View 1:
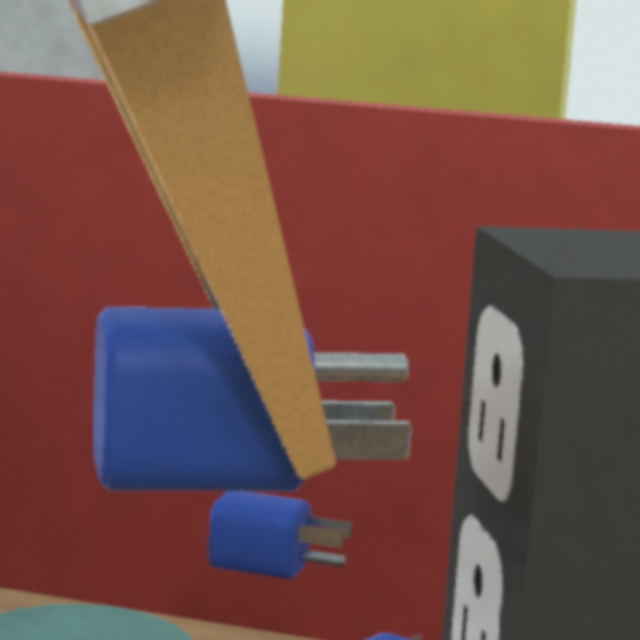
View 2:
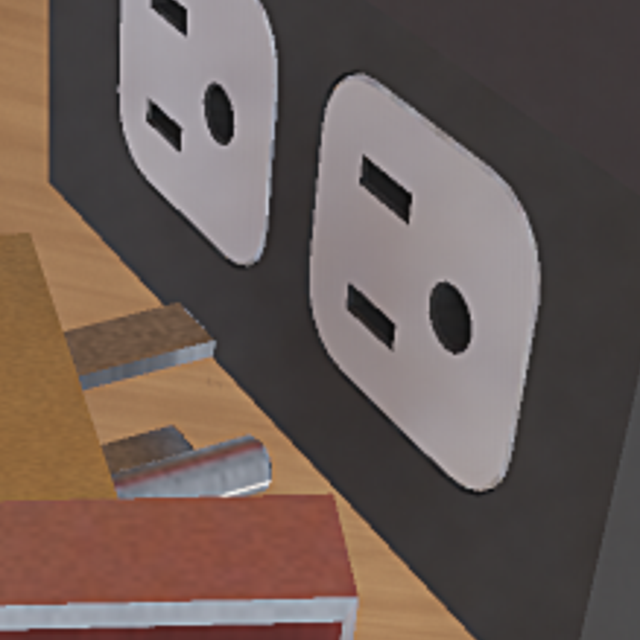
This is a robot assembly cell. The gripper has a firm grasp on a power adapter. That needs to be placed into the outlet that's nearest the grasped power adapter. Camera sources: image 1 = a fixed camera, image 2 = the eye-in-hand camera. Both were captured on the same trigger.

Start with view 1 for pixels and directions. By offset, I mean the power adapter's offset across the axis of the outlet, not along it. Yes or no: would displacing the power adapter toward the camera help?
No

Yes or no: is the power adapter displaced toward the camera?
Yes

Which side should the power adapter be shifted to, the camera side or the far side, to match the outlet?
The far side, 7.9 mm.
